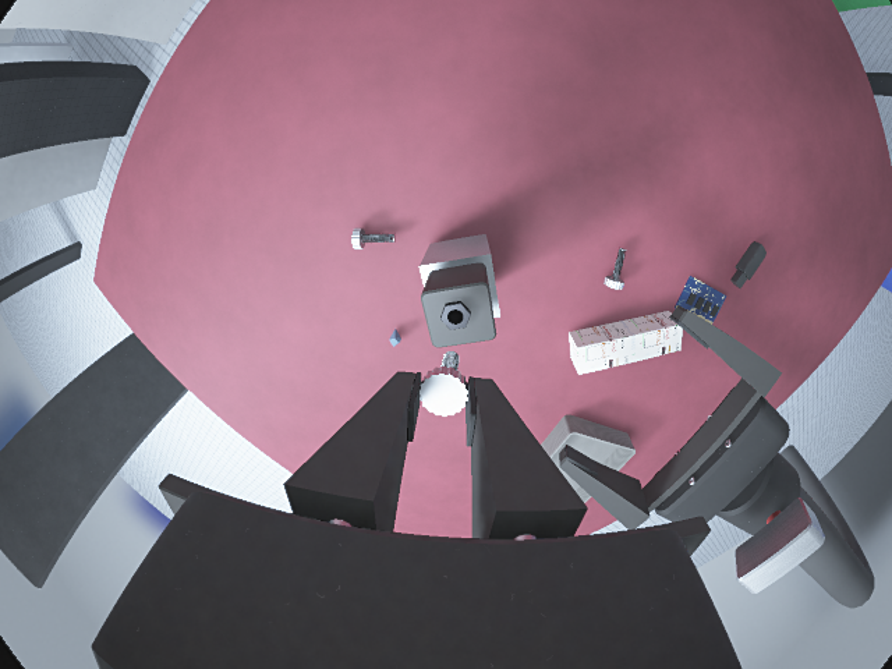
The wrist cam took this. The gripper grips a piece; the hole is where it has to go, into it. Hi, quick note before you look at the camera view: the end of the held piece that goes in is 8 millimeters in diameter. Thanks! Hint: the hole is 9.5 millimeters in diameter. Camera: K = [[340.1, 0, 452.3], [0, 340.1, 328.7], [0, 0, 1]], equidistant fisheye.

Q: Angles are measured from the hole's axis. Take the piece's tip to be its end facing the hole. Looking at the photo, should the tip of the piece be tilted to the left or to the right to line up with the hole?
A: To the left.

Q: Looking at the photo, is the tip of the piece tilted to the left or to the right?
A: To the right.

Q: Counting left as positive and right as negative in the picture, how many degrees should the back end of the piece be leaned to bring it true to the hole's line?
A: -3°

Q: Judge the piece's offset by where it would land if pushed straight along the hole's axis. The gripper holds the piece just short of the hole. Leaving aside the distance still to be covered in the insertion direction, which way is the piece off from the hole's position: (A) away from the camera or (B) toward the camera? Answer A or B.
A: A

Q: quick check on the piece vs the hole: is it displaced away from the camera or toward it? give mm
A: away from the camera, 4.1 mm

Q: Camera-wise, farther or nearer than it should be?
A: Farther

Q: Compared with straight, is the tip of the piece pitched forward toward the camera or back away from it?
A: The tip is pitched back away from the camera.
